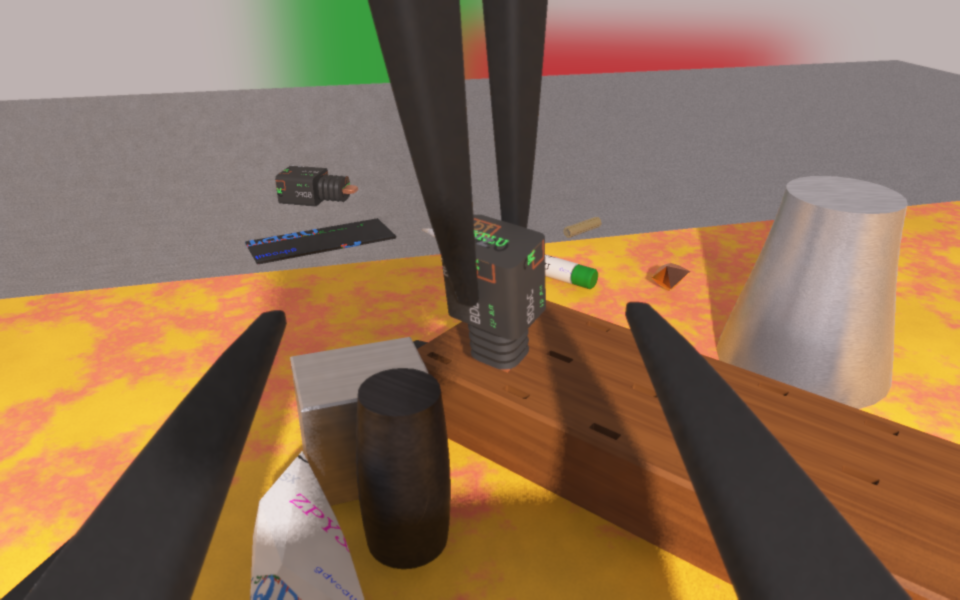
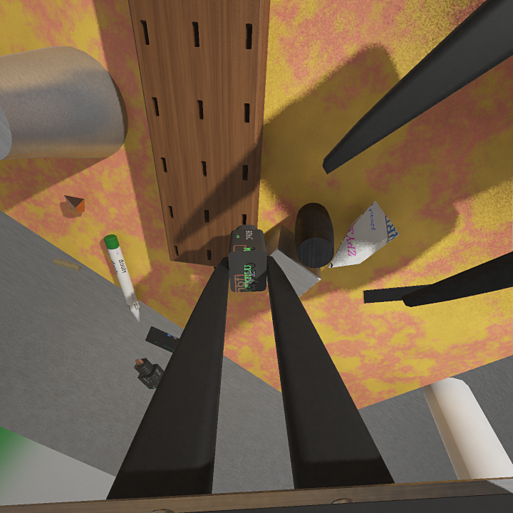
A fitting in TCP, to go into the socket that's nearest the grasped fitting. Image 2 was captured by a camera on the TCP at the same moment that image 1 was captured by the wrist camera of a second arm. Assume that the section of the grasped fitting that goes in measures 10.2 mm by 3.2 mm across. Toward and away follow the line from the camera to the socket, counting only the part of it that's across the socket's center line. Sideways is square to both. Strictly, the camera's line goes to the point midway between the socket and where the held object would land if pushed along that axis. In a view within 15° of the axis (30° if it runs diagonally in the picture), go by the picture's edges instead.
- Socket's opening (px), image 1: (515, 391)
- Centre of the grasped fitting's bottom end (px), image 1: (501, 367)
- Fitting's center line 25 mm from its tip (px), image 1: (497, 312)
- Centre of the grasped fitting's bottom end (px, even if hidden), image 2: (247, 231)
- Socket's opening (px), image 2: (244, 220)
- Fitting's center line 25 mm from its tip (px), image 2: (247, 247)
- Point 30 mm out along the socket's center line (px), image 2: (235, 238)
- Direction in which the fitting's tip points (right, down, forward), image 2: [-0.04, -0.51, 0.86]
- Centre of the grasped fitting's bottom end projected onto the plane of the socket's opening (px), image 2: (249, 225)
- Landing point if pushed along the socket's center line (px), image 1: (500, 394)

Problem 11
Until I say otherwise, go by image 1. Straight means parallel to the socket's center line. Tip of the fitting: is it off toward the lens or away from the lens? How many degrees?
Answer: Away from the lens, 11°

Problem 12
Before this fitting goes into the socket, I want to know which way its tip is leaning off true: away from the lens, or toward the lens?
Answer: Away from the lens

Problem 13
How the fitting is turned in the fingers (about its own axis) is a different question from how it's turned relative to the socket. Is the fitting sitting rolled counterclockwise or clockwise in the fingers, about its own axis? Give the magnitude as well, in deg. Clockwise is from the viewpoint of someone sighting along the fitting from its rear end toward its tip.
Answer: 0 degrees

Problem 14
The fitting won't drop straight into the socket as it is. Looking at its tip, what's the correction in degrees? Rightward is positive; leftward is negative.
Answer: -4°

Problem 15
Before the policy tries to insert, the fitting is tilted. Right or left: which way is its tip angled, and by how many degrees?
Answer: Right, 4 degrees

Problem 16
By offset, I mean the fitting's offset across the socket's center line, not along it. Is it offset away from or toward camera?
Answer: Toward

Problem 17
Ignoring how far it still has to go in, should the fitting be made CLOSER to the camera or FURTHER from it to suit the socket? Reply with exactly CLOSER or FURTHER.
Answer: FURTHER

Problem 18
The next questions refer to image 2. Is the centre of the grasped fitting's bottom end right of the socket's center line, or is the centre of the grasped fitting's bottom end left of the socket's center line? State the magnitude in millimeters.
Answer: 5.6 mm right

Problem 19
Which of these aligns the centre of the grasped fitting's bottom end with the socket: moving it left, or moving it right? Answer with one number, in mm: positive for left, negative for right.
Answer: 5.6
